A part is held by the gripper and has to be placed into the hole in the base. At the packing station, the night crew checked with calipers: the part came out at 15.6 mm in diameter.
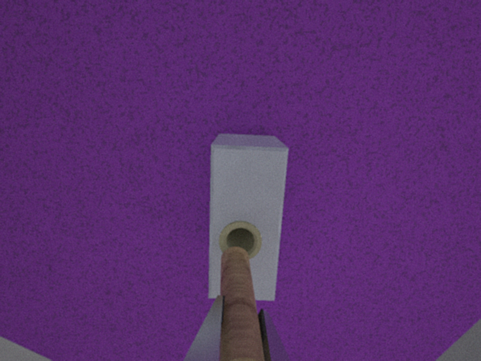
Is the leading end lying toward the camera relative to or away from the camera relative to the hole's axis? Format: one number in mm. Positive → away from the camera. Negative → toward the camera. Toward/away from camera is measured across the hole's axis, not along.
7.6

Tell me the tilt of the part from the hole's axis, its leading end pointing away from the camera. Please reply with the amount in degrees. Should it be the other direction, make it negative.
-4

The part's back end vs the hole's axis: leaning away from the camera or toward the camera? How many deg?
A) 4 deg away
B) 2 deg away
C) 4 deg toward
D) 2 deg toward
A

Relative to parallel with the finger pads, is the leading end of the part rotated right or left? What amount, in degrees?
5 deg left

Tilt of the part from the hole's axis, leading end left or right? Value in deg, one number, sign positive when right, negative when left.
-3

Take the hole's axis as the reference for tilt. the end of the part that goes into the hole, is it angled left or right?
left

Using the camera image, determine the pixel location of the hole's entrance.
[240, 242]

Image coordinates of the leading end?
[234, 256]

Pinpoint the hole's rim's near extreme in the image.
[240, 228]

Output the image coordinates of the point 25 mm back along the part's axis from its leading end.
[236, 288]

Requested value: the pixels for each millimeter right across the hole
1.8

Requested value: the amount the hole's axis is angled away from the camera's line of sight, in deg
28

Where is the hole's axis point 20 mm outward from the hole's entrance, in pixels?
[240, 261]

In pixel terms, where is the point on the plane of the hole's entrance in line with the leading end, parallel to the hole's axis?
[234, 254]
